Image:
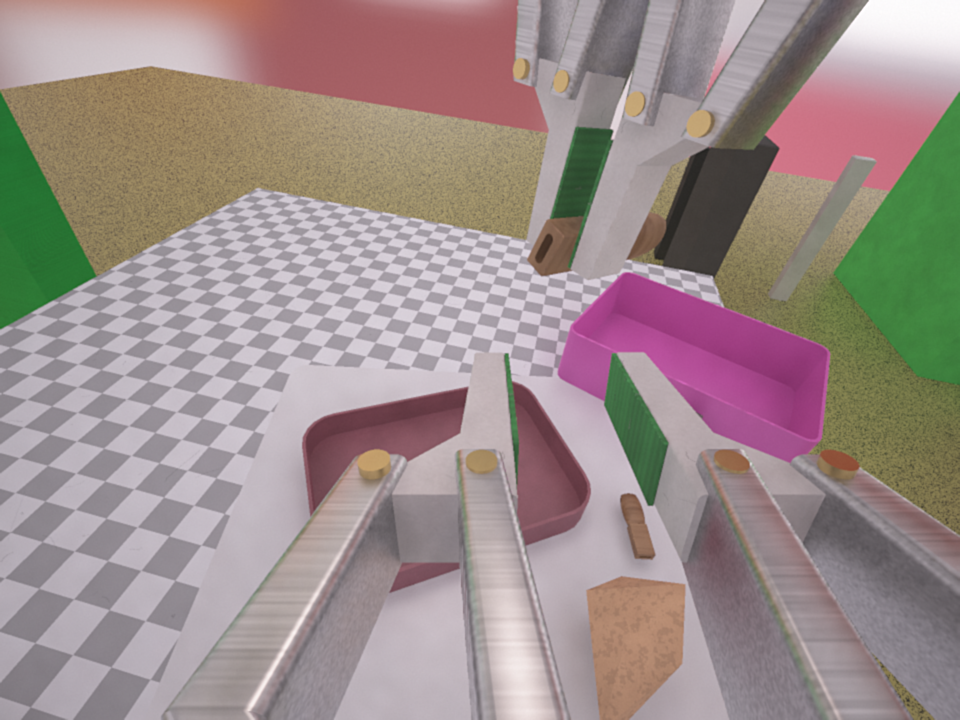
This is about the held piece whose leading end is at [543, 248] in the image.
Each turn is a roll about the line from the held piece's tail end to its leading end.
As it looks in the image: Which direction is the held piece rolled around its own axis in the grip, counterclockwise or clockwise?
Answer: Clockwise
